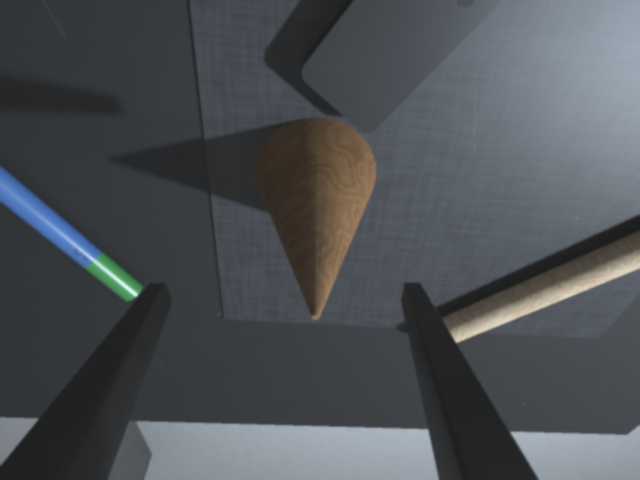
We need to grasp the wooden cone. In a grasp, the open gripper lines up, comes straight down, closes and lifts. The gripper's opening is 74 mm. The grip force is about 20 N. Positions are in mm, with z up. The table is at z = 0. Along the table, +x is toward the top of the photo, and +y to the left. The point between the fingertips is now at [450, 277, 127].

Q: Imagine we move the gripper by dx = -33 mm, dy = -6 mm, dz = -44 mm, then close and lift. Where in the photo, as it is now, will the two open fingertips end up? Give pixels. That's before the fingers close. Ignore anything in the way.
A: [229, 271] and [388, 271]

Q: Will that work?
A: Yes.

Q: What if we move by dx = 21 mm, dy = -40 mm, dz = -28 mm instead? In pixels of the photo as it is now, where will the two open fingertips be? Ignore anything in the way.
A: [297, 188] and [514, 188]

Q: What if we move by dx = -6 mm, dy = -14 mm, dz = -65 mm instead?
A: [246, 196] and [405, 196]

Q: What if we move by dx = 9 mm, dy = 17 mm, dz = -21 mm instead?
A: [131, 229] and [346, 228]
